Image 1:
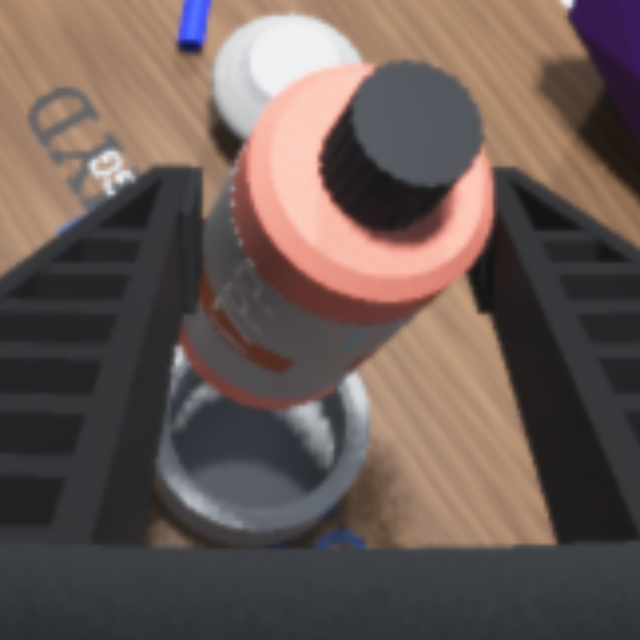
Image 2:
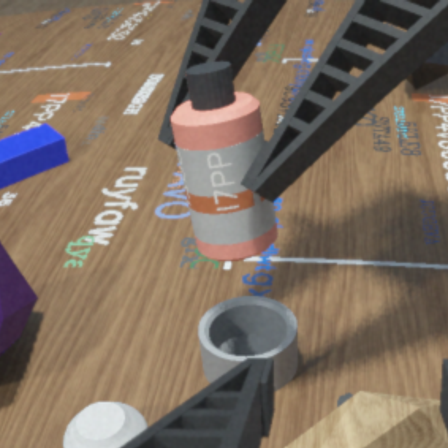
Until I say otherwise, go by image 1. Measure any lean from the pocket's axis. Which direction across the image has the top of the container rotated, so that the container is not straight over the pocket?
Right

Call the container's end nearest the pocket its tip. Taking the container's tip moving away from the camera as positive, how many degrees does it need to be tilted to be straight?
3°

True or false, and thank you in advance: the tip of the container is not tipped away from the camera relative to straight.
True

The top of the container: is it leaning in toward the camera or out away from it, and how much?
Out away from the camera, 3 degrees

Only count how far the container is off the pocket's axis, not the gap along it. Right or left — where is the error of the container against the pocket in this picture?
Left

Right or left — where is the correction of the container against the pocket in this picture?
Right

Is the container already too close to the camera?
No
